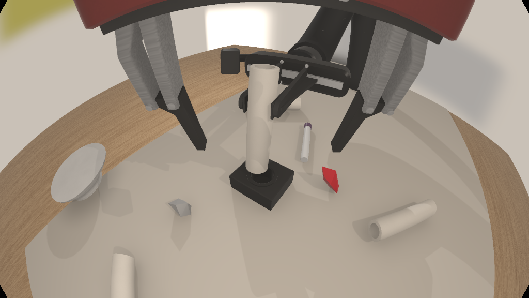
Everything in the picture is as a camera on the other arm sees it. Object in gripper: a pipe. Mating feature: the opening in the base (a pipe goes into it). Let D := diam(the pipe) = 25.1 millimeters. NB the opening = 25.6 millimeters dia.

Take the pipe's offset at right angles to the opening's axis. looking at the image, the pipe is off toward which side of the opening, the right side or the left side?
the left side

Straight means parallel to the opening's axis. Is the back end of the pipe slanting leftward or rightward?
It slants rightward.

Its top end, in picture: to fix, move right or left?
left

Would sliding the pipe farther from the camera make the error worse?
Yes

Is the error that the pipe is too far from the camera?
Yes

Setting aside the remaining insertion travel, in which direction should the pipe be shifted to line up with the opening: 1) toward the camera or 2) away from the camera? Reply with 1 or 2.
1

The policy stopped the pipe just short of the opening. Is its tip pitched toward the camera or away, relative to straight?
Its tip is pitched toward the camera.
